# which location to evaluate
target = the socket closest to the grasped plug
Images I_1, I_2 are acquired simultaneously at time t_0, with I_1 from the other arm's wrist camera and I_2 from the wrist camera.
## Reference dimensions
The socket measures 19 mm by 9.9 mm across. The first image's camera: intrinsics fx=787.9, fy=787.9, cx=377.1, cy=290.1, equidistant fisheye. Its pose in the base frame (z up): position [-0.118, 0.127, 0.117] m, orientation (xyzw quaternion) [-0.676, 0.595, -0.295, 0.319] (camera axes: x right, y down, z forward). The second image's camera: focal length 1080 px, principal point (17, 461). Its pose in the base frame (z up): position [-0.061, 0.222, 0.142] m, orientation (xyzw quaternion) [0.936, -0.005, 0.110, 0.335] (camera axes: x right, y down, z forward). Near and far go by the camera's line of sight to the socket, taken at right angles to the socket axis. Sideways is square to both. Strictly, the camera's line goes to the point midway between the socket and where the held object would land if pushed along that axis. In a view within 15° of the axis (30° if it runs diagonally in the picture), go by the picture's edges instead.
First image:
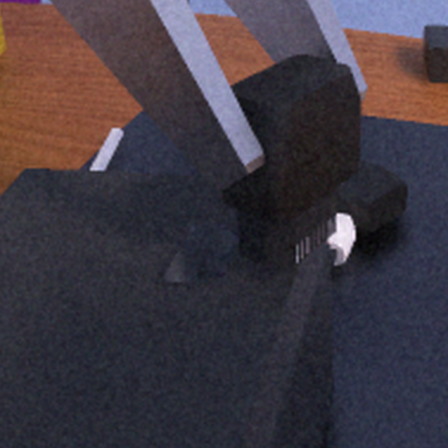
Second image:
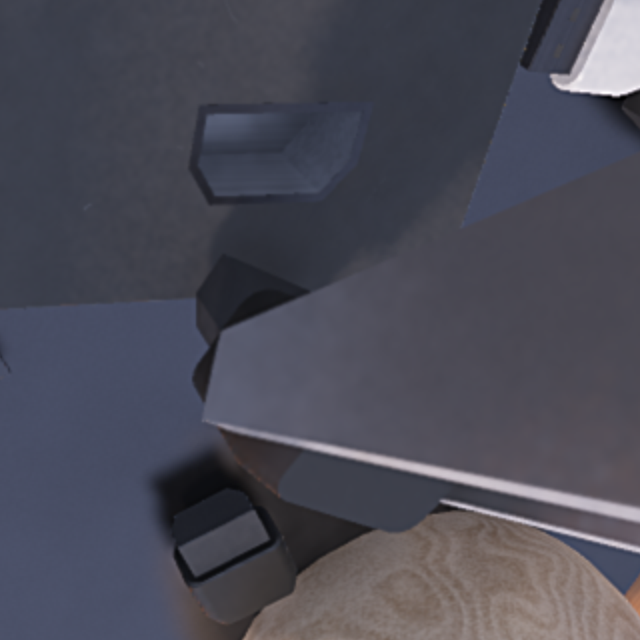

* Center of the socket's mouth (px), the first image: (202, 252)
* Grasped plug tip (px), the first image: (294, 240)
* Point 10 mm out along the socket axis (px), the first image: (196, 207)
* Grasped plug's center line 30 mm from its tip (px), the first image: (290, 86)
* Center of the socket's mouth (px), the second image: (276, 154)
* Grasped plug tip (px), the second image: (258, 309)
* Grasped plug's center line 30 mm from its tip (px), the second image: (370, 465)
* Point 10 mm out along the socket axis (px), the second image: (312, 192)
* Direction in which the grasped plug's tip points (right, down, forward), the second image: [-0.22, -0.64, 0.74]
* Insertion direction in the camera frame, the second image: [-0.21, -0.63, 0.75]
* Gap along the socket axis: 5 mm
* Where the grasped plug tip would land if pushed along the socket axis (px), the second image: (244, 290)
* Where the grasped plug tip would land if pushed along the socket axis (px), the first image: (295, 261)
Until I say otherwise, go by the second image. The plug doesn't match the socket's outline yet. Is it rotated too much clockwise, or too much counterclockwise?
It's rotated too much clockwise.
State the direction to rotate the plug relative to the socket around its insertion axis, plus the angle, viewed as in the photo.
counterclockwise, 25°
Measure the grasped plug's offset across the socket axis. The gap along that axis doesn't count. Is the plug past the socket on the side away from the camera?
Yes
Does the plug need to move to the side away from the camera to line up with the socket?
No
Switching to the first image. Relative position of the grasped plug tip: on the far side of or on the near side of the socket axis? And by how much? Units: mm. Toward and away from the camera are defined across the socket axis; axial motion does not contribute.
Near side, 6 mm
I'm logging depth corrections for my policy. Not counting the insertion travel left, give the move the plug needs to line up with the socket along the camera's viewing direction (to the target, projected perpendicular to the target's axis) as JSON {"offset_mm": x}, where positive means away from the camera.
{"offset_mm": 6}
